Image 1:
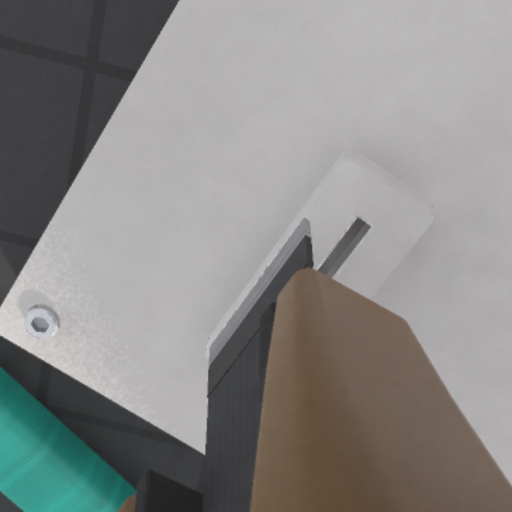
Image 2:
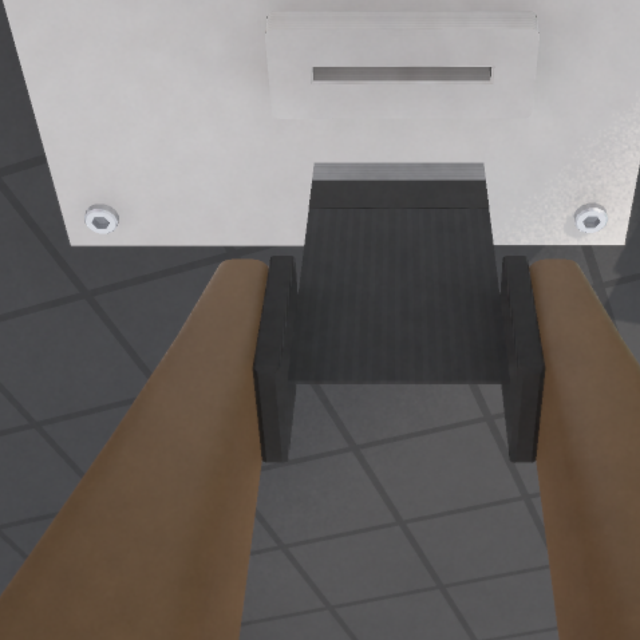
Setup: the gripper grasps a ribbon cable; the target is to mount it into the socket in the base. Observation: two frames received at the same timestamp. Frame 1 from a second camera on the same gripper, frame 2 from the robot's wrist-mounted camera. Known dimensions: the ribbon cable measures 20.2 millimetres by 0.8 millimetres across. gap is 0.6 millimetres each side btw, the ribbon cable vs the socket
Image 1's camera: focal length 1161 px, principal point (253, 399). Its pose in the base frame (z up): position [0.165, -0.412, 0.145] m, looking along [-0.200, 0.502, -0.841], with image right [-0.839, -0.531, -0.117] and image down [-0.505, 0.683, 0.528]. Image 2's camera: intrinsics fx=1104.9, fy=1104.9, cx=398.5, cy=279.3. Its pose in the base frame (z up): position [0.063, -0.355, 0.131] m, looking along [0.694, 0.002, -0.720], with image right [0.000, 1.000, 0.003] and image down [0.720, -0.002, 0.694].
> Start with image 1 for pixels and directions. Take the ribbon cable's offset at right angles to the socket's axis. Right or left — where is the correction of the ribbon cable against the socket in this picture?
Right

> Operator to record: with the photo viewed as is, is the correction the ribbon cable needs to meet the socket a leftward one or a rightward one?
Rightward

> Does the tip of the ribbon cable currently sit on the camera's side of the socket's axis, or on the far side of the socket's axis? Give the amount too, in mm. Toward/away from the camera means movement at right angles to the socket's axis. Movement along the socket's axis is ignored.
Camera's side, 3.2 mm

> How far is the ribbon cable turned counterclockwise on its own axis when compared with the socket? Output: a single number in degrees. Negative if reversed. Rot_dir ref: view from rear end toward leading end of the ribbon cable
0

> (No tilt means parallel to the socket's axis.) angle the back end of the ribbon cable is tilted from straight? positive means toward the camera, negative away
-3°

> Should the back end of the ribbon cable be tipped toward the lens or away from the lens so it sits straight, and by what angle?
Toward the lens, 3°

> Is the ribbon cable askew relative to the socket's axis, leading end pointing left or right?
Left

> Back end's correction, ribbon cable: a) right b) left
b
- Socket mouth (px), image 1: (313, 289)
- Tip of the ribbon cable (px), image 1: (257, 286)
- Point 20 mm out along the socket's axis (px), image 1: (299, 373)
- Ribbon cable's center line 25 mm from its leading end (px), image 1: (258, 418)
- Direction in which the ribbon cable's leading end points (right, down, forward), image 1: [0.00, -0.59, 0.81]
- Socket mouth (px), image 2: (402, 75)
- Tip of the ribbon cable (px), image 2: (398, 165)
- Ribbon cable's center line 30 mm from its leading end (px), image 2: (398, 320)
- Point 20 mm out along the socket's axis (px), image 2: (403, 180)
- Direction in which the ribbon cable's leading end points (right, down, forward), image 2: [0.00, -0.59, 0.81]
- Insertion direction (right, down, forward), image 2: [0.00, -0.69, 0.72]
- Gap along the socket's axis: 8.2 mm
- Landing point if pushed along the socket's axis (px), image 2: (398, 124)
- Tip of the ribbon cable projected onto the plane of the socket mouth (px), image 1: (265, 256)
